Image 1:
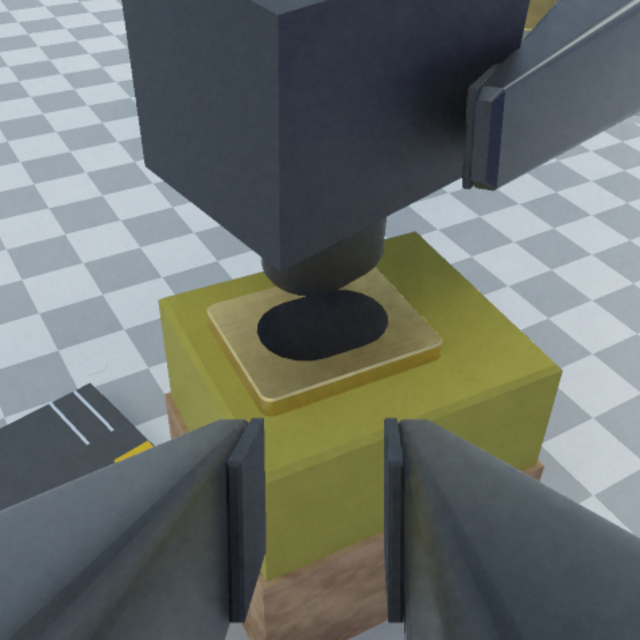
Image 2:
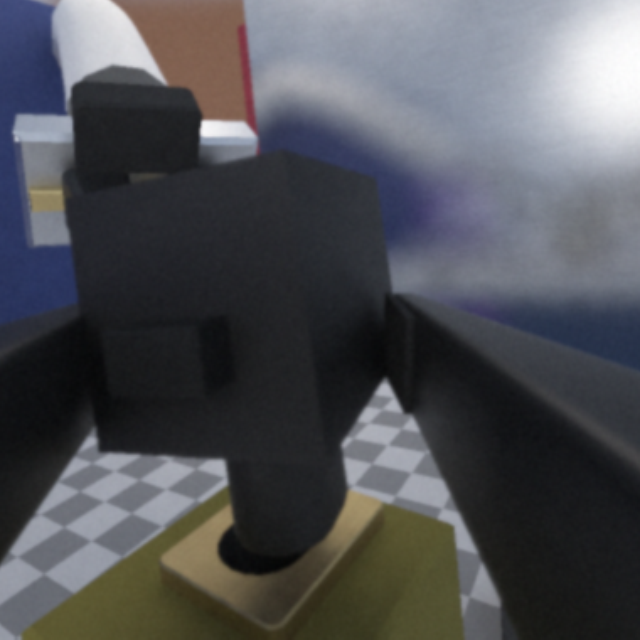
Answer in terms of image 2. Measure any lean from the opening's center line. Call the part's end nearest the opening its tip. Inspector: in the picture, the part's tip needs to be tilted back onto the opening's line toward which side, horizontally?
Left
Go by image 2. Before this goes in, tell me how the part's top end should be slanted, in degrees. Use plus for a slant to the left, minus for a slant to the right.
-2°
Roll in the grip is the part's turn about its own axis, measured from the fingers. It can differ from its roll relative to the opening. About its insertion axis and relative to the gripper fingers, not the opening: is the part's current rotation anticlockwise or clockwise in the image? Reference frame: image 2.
clockwise
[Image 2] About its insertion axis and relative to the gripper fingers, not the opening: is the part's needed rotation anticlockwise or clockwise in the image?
anticlockwise
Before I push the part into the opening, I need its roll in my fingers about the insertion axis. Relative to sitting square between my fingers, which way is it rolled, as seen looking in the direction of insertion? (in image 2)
Clockwise
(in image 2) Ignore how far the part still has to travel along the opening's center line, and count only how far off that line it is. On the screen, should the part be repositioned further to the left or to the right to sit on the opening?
It should be repositioned further to the left.
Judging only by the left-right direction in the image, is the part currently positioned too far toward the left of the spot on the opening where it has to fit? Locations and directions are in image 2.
No
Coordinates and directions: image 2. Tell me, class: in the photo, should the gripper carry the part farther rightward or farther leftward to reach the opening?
It should carry it farther leftward.
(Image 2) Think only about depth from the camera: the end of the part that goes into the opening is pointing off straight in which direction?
Toward the camera
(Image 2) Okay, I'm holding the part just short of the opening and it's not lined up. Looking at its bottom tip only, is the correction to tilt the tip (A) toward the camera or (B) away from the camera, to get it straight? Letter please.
B
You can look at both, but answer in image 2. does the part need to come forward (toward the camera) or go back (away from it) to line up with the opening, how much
back, 9.0 mm
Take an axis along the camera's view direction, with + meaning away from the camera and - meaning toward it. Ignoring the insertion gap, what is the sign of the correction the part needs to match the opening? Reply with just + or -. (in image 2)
+
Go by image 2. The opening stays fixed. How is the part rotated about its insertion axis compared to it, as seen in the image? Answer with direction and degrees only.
counterclockwise 15 degrees
